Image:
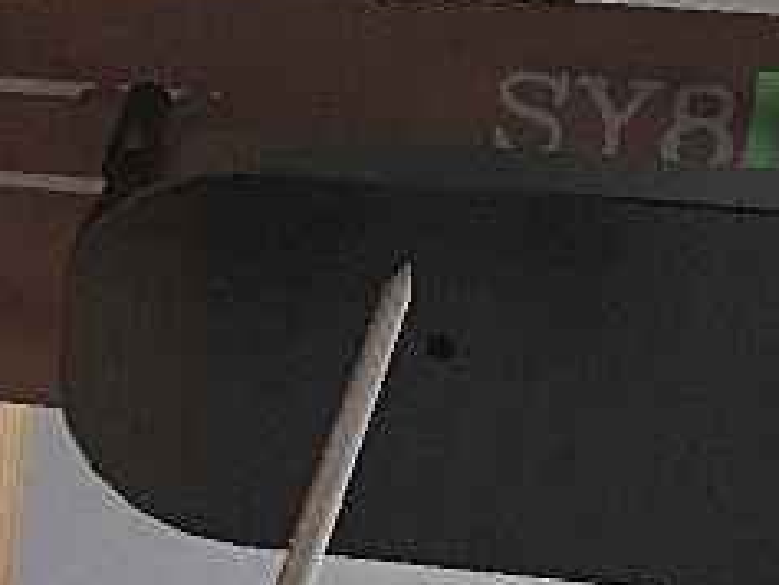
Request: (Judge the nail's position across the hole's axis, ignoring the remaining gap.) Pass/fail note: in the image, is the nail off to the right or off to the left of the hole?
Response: Off to the left
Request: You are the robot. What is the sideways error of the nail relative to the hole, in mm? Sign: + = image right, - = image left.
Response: -2.3 mm
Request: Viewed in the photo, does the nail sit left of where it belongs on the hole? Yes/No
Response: Yes
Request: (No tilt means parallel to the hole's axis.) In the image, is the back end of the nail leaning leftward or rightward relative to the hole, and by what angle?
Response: Leftward, 15°
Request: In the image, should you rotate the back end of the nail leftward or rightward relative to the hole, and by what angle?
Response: Rightward, 15°
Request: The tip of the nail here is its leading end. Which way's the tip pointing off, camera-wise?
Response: Toward the camera.
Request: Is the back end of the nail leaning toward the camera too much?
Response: No
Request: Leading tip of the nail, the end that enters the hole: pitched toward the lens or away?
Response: Toward the lens
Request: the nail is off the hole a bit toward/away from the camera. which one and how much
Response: toward, 11.3 mm
